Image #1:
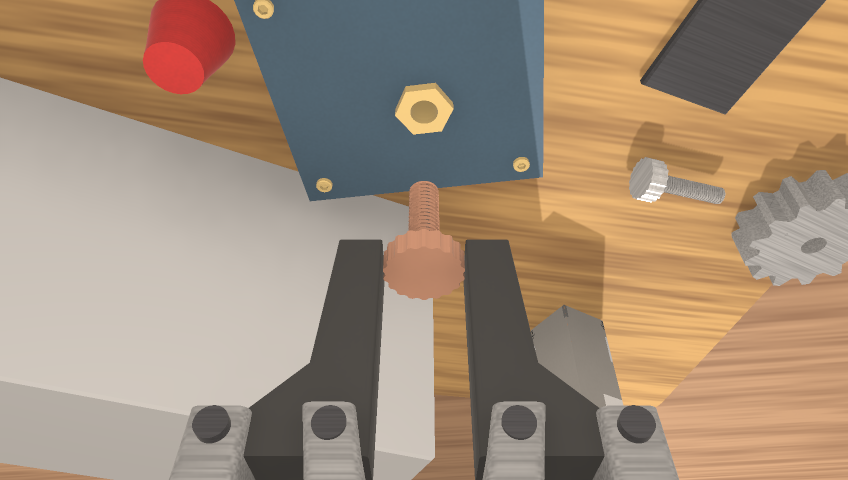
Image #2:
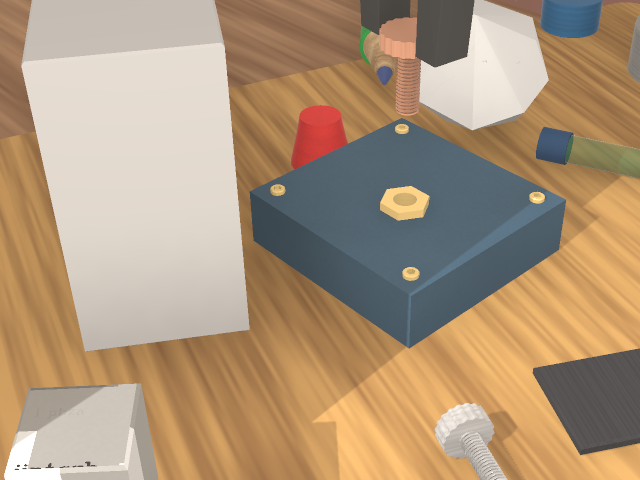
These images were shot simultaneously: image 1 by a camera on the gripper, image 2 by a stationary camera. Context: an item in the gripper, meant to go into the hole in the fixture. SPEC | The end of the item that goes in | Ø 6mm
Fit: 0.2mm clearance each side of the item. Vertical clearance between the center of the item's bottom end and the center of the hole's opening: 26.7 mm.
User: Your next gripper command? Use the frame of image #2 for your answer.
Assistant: It's lined up and straight, so guide it straight in.
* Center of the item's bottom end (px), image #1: (424, 191)
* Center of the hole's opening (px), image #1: (424, 112)
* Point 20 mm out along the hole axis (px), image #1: (424, 169)
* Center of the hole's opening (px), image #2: (404, 199)
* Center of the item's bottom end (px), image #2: (407, 110)
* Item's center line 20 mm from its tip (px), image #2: (409, 35)
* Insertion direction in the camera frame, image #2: [0.02, 0.81, 0.59]
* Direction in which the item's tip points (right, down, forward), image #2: [0.02, 0.81, 0.59]
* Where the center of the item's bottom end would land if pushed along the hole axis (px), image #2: (404, 199)
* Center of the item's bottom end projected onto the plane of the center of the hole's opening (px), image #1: (424, 112)
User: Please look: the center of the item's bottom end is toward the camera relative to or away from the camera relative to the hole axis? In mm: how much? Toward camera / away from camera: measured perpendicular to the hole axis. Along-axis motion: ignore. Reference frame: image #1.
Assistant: Away, 0.1 mm
